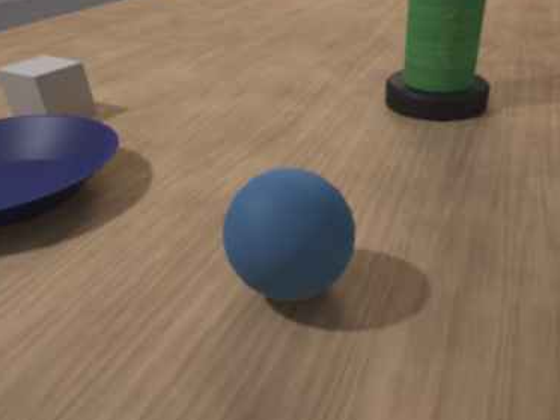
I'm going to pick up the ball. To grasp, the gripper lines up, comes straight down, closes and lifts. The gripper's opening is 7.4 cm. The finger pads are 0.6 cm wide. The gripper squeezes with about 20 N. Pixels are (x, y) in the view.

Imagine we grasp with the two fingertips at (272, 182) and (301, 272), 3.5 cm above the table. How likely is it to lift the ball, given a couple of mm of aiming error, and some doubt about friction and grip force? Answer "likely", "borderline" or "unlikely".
likely
